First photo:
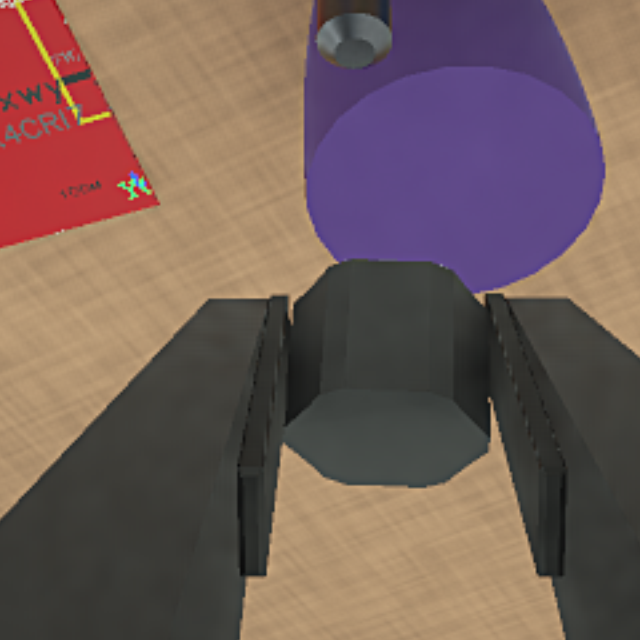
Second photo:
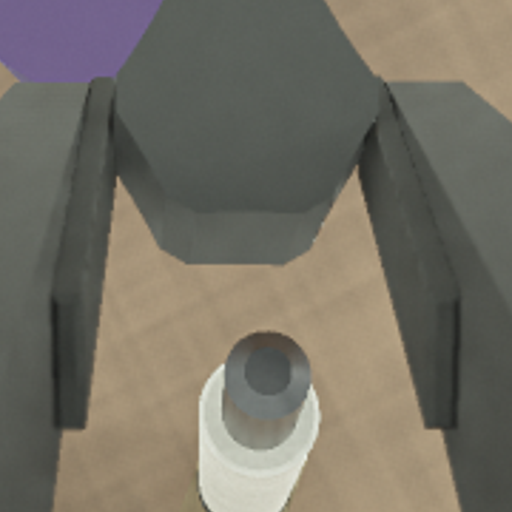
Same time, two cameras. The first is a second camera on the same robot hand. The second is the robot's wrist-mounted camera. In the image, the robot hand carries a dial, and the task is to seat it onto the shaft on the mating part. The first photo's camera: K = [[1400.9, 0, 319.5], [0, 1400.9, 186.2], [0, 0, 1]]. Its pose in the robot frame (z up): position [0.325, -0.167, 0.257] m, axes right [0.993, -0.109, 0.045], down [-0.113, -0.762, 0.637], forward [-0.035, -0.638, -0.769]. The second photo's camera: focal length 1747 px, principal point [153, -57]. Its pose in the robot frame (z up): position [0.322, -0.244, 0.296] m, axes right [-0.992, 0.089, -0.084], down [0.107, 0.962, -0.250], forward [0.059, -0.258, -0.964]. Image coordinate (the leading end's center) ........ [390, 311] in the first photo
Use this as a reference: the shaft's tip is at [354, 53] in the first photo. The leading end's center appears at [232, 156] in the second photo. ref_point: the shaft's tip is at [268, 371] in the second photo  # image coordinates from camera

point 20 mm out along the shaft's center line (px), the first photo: [355, 205]
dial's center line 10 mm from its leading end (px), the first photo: [386, 403]
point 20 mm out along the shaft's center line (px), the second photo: [277, 328]
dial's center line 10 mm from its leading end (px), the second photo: [242, 112]
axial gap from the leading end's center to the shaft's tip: 22 mm
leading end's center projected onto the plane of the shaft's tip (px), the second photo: [228, 226]
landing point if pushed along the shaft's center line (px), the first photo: [385, 141]

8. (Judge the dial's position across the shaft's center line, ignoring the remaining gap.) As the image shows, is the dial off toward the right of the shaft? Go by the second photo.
No

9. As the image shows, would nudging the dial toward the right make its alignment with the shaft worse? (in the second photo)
No

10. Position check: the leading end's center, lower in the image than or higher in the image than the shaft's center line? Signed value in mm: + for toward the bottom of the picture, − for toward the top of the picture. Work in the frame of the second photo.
-13

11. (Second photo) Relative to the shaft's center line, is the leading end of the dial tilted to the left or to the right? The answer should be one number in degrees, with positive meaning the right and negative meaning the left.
-3

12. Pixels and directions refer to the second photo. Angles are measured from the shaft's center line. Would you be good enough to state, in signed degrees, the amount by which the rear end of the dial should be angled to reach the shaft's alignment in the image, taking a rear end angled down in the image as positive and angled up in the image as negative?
+2°
